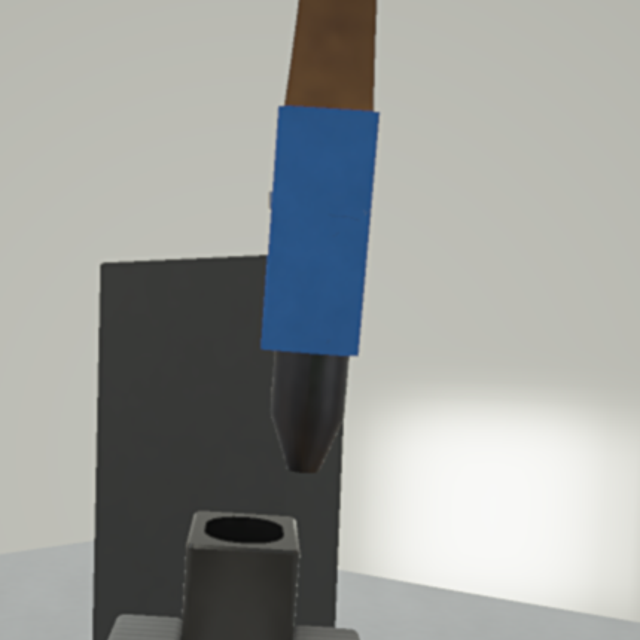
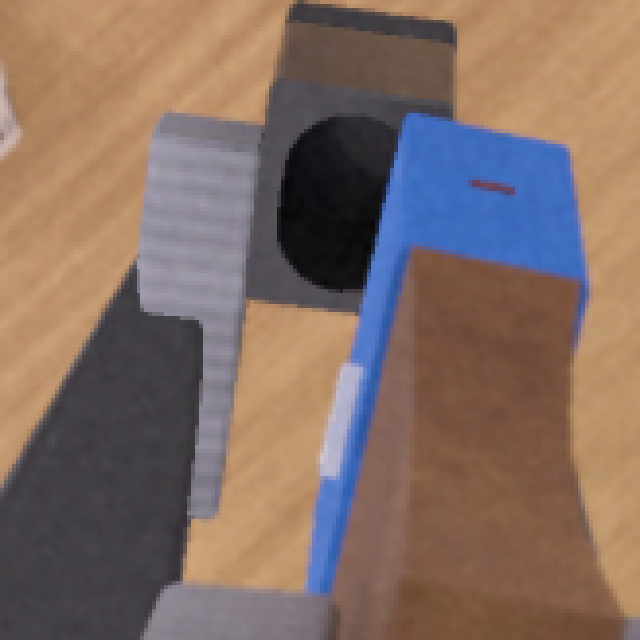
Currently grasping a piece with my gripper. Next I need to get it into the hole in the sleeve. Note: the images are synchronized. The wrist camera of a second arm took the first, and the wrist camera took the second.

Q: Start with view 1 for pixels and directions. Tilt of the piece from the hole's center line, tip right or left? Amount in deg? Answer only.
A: 0°

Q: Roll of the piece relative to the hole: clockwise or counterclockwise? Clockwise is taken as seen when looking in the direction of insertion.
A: clockwise

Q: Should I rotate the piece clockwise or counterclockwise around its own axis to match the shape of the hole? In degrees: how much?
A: counterclockwise, 5°

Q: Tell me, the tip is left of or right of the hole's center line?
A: right

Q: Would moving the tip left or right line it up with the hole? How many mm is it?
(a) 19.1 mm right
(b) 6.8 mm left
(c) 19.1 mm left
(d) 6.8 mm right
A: b
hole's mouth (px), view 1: (244, 529)
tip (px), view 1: (303, 468)
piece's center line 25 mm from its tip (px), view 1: (319, 264)
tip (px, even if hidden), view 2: (440, 254)
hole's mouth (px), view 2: (348, 204)
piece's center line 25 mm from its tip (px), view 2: (440, 390)
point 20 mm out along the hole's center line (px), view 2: (336, 300)
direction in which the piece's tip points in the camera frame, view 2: [-0.05, -0.28, 0.96]
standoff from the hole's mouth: 8.2 mm
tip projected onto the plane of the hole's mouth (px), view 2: (441, 217)
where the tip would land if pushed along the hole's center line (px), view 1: (298, 533)
